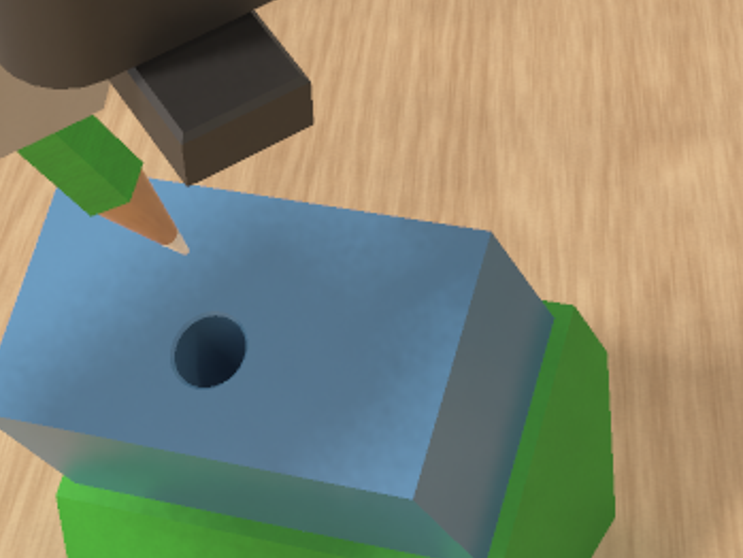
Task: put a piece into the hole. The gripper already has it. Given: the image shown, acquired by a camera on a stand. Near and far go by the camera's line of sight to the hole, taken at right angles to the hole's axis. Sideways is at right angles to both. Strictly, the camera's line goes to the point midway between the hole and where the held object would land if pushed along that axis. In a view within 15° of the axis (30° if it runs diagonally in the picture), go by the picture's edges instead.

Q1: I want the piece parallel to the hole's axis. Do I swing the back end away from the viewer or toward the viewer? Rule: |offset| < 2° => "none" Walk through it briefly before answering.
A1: If it were straight, the piece would be seen about 33° from end-on
It's seen about 33° from end-on
Its back end leans 33 - 33 = 0°
Answer: none

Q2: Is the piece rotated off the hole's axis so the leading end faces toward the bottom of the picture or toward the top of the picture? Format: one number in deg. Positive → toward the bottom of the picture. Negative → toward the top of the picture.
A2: -1

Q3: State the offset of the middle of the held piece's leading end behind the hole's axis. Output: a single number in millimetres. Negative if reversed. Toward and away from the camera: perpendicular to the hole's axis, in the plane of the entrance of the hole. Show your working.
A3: Leading end at (185, 251), hole at (208, 350)
Gap along the axis ≈ 33.7 mm
Pushed straight in, it lands at (287, 352)
Its miss has a component of 58.5 px toward the viewer
Scale that way ≈ 6.74 px/mm
Offset = 58.5 / 6.74 = 8.7 mm
Answer: -8.7
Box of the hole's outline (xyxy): [173, 314, 244, 386]
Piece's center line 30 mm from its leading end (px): (70, 146)
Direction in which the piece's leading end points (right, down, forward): [0.30, 0.39, 0.87]
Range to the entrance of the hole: 33.1 cm
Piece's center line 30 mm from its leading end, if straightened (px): (75, 142)
